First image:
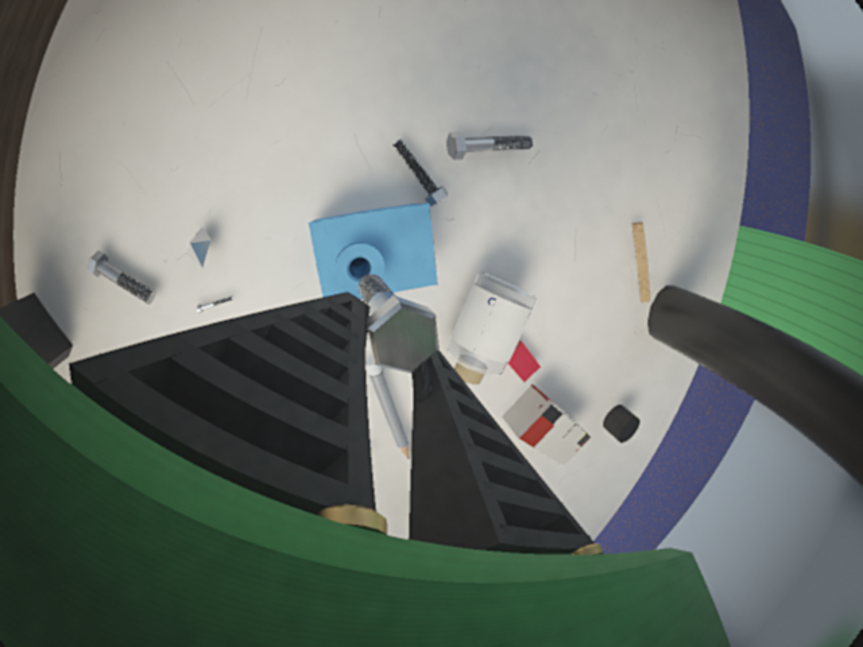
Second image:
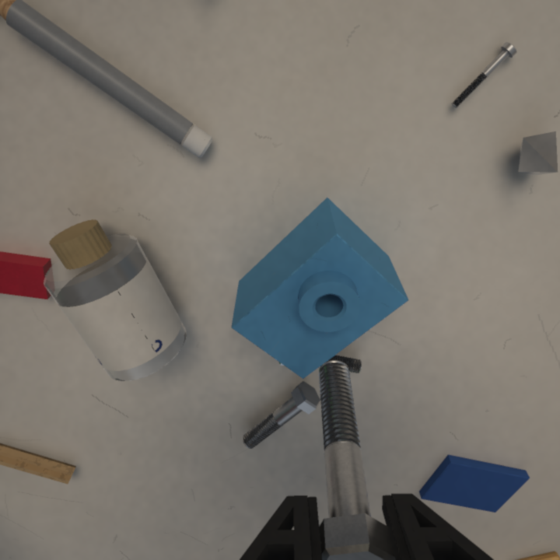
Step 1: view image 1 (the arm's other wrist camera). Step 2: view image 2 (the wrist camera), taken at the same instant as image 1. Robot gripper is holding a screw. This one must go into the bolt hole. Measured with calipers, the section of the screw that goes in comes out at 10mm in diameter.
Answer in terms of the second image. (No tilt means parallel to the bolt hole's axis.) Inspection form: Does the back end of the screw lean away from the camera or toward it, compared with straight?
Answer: The back end leans 2° away from the camera.
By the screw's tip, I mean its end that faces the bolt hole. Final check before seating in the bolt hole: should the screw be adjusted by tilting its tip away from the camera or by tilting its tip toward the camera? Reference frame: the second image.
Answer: It should be adjusted by tilting its tip 2° away from the camera.
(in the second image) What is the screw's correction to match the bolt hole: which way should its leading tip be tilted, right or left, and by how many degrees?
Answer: Left, 2 degrees
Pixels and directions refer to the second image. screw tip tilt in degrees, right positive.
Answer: 2
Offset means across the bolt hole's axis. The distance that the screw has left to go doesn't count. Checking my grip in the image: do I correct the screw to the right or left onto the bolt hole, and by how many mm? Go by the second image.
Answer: Right, 1.9 mm
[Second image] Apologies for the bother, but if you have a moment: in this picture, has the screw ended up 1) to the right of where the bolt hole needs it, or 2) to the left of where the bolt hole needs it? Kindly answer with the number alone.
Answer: 2
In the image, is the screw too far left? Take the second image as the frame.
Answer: Yes
